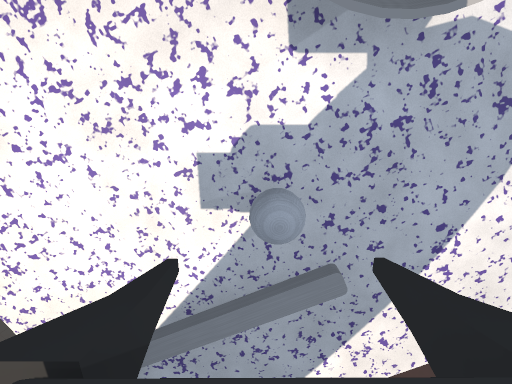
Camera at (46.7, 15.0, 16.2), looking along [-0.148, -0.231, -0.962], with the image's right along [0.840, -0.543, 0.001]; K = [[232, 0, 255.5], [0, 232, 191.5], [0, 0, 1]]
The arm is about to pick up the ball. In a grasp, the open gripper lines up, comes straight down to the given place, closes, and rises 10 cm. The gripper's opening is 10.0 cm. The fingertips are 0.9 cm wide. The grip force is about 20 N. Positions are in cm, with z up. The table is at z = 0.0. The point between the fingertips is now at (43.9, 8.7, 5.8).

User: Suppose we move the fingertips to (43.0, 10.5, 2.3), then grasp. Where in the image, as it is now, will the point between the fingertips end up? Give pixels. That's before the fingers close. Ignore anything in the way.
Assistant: (244, 218)

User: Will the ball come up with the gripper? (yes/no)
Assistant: yes

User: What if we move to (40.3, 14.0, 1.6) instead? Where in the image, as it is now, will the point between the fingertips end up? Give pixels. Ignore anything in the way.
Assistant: (181, 194)

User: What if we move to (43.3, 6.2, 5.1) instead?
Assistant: (288, 294)

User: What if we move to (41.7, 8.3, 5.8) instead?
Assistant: (244, 288)

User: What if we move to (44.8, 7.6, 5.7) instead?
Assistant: (301, 270)
